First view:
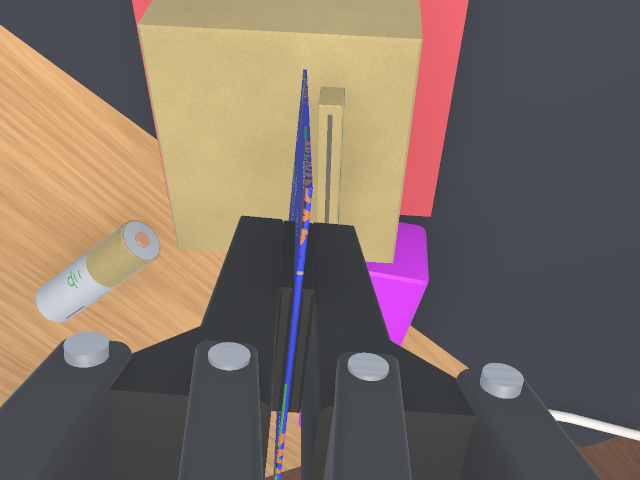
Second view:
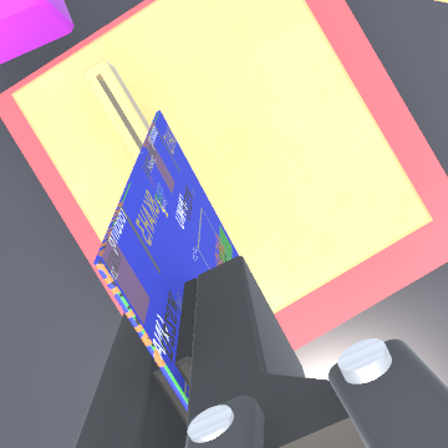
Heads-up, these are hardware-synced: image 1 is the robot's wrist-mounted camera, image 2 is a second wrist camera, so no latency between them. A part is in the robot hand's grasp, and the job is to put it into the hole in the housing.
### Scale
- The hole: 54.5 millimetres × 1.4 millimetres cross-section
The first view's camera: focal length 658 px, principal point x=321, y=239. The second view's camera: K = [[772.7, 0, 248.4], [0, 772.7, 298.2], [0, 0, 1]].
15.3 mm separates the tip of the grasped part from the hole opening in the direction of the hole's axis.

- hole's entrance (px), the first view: x=327, y=193
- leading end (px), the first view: x=294, y=173
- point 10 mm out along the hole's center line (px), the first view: x=325, y=215
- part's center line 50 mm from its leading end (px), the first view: x=292, y=256
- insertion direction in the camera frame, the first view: [0.08, -0.68, 0.73]
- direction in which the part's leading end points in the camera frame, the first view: [-0.03, -0.41, 0.91]
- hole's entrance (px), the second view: x=156, y=172
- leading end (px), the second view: x=217, y=219
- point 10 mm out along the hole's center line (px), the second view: x=148, y=169
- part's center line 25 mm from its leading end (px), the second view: x=216, y=261
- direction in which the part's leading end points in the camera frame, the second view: [-0.03, -0.41, 0.91]
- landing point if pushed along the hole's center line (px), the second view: x=224, y=220
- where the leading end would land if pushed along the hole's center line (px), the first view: x=300, y=140
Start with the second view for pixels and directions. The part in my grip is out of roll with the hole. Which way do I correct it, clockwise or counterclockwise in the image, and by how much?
Counterclockwise, by 5°.
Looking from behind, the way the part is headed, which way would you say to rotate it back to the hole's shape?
Counterclockwise.
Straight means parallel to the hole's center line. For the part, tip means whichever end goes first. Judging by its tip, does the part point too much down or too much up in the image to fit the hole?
up
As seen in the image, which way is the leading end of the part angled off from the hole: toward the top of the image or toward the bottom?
top
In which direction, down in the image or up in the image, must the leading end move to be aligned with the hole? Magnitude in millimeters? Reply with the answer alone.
up, 12 mm
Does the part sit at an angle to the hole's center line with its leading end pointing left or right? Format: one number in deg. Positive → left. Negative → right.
+5
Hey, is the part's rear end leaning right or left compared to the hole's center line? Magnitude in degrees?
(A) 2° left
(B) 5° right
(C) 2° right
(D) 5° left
B
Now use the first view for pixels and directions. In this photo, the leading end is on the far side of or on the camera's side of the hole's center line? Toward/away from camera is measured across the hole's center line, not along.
camera's side
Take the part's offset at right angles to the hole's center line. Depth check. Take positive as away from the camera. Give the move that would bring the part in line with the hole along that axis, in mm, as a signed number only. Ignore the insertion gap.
+18
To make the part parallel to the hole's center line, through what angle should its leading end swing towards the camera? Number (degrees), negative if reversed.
+19
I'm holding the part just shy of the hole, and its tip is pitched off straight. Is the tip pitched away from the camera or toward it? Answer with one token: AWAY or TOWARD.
AWAY
